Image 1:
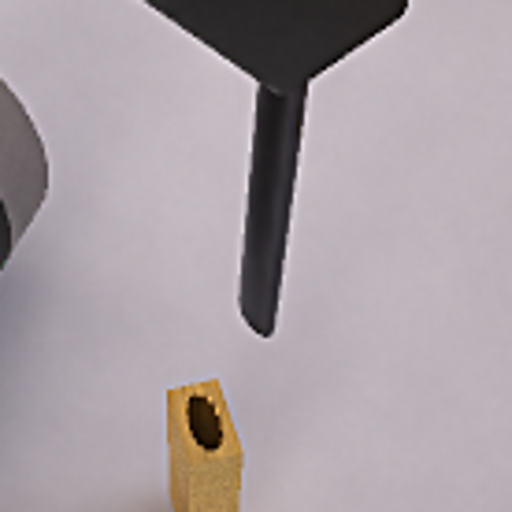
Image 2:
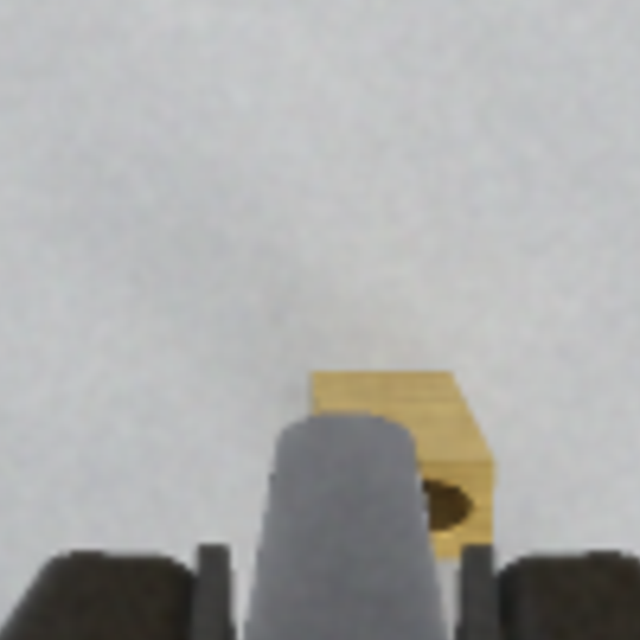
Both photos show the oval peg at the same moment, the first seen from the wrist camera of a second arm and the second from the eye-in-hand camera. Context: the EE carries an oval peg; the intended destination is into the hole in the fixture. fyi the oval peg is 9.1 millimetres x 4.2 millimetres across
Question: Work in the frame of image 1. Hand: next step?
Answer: Tilt the oval peg's tail end 3.3° closer to the camera, pivoting on its leading end. Shift the oval peg 6.3 mm left and 8.2 mm closer to the camera. Then slide it straight in.
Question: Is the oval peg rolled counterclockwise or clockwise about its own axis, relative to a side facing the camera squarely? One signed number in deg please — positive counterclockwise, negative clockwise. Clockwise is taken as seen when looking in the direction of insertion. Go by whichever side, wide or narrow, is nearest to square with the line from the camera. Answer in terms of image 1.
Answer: 24.4
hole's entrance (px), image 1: (204, 421)
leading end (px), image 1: (256, 310)
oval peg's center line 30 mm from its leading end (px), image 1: (276, 138)
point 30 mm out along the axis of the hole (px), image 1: (207, 291)
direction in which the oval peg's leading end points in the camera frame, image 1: [-0.03, 0.64, 0.77]
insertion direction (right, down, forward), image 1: [-0.01, 0.59, 0.80]
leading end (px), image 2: (345, 443)
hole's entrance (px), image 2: (408, 509)
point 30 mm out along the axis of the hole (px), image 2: (447, 638)
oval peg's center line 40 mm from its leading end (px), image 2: (345, 608)
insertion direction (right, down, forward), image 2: [-0.05, 0.01, 1.00]
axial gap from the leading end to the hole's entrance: 15.6 mm
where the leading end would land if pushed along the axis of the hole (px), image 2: (335, 394)
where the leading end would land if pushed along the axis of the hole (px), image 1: (251, 374)
